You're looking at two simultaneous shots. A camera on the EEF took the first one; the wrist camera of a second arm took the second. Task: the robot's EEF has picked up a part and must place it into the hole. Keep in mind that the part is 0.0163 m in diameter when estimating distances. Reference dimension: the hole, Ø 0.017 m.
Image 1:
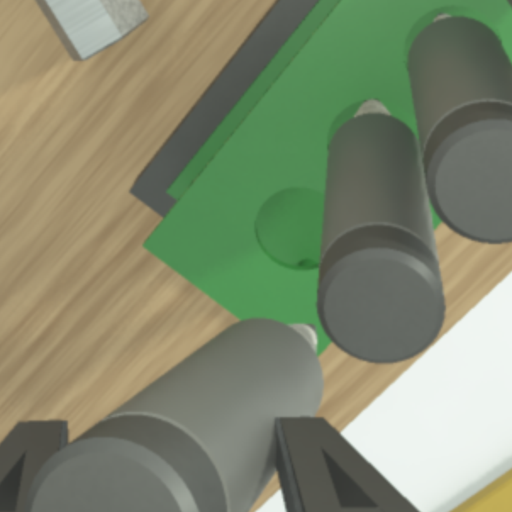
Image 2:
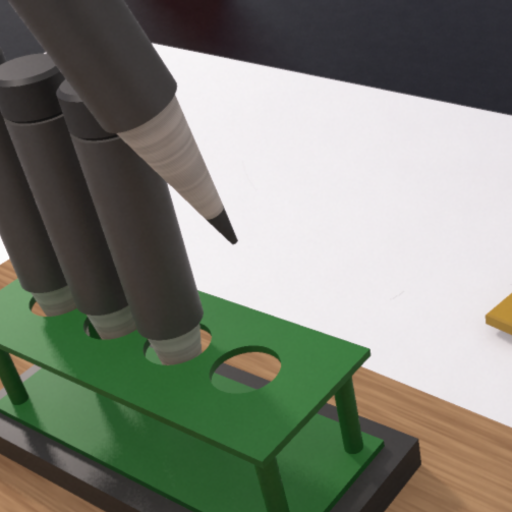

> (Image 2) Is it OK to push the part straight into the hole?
Not yet. Tilt the part's back end 17° to the right and 5° further from the camera, pivoting on its leading end. Move the part 5 mm to the left and 3 mm nearer to the camera. Then slide it straight in.
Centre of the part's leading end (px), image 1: (311, 328)
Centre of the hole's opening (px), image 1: (299, 229)
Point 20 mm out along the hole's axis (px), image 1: (294, 273)
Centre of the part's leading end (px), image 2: (234, 241)
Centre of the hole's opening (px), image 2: (245, 368)
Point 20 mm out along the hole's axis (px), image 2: (227, 300)
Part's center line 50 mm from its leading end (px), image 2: (100, 49)
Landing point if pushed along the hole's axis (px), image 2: (262, 357)
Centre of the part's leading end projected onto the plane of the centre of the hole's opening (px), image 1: (318, 249)
